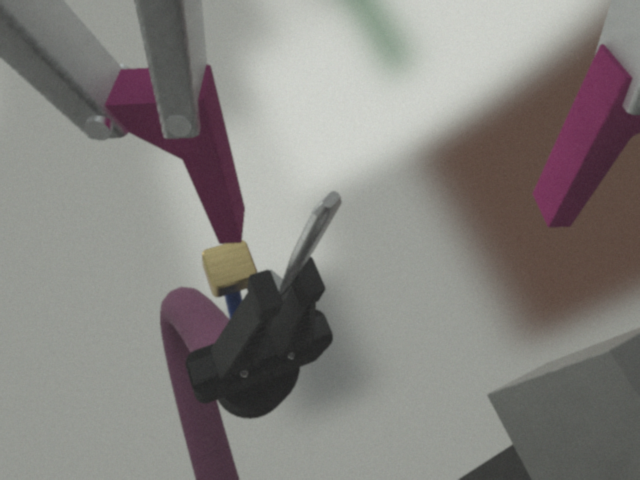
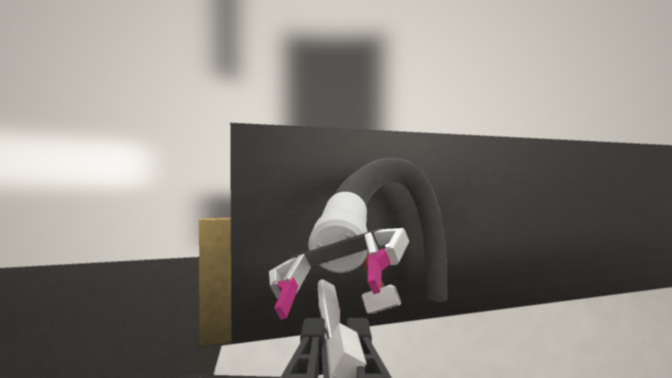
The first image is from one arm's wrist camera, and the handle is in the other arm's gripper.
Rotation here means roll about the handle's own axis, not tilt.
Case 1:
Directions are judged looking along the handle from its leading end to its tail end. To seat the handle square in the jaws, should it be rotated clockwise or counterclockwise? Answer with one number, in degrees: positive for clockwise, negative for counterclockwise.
+29.9
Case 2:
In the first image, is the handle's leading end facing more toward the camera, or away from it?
toward
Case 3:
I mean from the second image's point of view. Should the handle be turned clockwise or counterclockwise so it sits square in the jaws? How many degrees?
counterclockwise, 29.9 degrees
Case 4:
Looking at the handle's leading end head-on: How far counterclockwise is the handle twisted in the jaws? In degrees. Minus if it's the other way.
+29.9
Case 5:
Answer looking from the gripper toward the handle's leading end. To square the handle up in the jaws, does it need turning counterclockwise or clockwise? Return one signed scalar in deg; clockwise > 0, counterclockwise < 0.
-29.9
